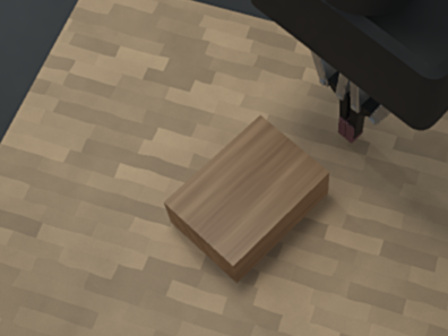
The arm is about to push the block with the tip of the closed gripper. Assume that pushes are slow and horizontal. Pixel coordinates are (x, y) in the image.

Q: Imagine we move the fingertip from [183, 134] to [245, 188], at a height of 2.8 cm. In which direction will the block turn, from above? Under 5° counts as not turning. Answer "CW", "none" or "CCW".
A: none
